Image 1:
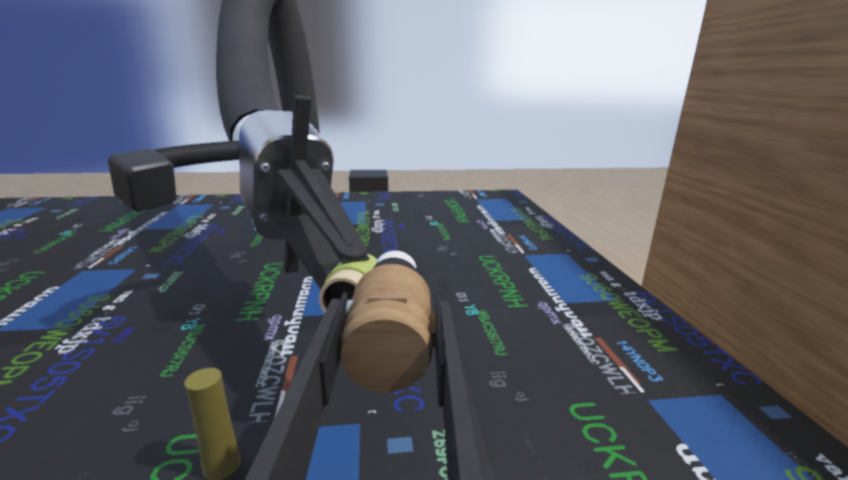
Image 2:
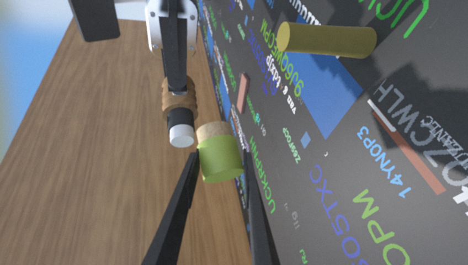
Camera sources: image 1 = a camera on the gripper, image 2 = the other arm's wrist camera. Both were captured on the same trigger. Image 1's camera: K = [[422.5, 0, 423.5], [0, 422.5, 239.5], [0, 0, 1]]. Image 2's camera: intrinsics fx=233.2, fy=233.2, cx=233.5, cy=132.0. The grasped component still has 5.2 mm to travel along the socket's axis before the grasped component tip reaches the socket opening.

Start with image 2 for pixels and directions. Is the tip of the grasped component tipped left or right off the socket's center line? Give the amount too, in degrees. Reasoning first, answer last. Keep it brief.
Tip at (182, 141)
30 mm back along its center line: (180, 108)
If it were straight, that would be at (176, 106)
The difference has a component of 3.1 px right
At about 1.34 px/mm, that's 3.1 / 1.34 = 2.3 mm
Its back end leans asin(2.3 / 30) = 4° that way, so its tip points left
=> Left, 4°
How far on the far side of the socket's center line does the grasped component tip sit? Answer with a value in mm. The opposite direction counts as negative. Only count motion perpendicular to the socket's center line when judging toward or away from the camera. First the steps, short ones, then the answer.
Image 2: tip at (182, 141), socket at (213, 129)
Image 1: tip at (395, 269), socket at (343, 300)
Let g be the gap along the axis, d the offset away from image 2's camera, and s the offset to the right in image 2
s ≈ -21.4 mm
In image 2 it looks -3.3 mm out along the axis: 0.9 g - 0.43 d - 0.03 s = -3.3
In image 1 it looks 9.7 mm across the axis (right is positive): 0.91 d + 0.41 s = 9.7
Solving: g = 5.3 mm, d = 20.3 mm
=> +20.3
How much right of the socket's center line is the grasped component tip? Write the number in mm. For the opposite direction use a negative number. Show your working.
Tip at (182, 141), socket at (213, 129)
Gap along the axis ≈ 5.2 mm
Pushed straight in, it lands at (183, 148)
Its miss has a component of 32.7 px left
Scale that way ≈ 1.53 px/mm
Offset = 32.7 / 1.53 = 21.4 mm
=> -21.4
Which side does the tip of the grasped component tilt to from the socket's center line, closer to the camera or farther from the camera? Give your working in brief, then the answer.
Tip at (182, 141)
30 mm back along its center line: (180, 108)
If it were straight, that would be at (176, 106)
The difference has a component of 2.9 px farther from the camera
At about 0.71 px/mm, that's 2.9 / 0.71 = 4.1 mm
Its back end leans asin(4.1 / 30) = 8° that way, so its tip points closer to the camera
=> Closer
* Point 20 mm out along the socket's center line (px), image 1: (328, 322)
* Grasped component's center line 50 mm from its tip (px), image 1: (386, 343)
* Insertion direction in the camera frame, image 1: [0.11, -0.27, 0.96]
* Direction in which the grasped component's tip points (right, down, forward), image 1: [-0.01, -0.37, 0.93]
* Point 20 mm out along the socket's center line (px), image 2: (207, 103)
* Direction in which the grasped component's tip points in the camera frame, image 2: [0.18, 0.83, -0.53]
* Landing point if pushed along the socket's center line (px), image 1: (397, 265)
